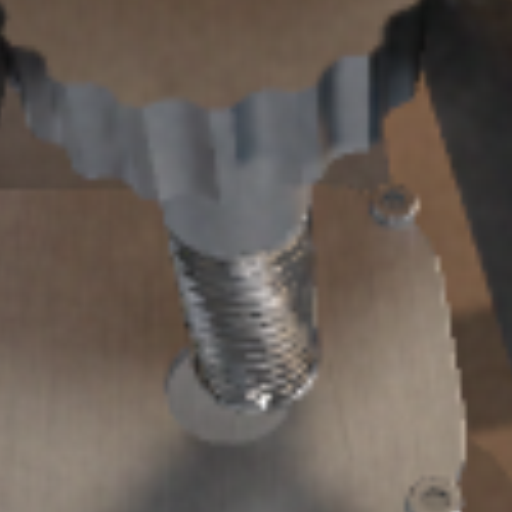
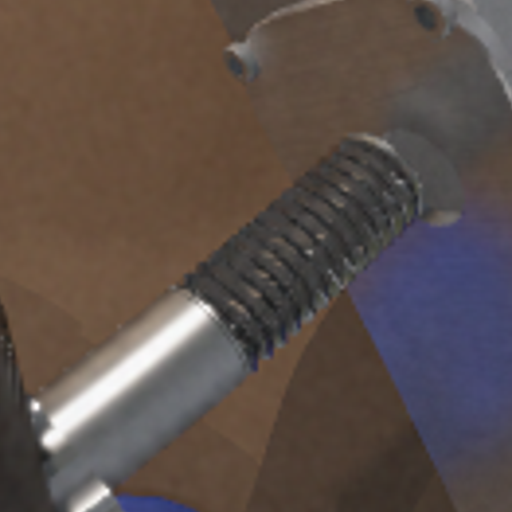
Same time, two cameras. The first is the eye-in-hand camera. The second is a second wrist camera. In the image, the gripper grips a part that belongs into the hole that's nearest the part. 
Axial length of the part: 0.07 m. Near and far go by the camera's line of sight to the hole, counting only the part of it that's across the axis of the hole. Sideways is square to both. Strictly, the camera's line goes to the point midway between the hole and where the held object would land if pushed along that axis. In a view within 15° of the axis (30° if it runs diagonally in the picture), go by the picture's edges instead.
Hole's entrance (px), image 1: (229, 387)
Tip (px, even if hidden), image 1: (256, 362)
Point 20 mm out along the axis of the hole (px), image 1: (227, 310)
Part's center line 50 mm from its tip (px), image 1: (223, 99)
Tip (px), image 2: (384, 174)
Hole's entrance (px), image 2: (418, 178)
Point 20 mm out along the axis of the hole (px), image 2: (324, 261)
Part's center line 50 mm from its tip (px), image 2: (112, 411)
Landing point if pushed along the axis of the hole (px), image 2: (402, 158)
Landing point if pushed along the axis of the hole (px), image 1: (256, 376)
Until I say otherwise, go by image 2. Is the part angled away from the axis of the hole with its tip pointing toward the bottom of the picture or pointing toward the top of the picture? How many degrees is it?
Up, 2°
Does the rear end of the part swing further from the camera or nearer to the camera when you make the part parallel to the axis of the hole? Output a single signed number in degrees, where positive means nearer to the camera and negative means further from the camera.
4
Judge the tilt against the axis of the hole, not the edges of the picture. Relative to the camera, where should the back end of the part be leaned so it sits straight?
Toward the camera
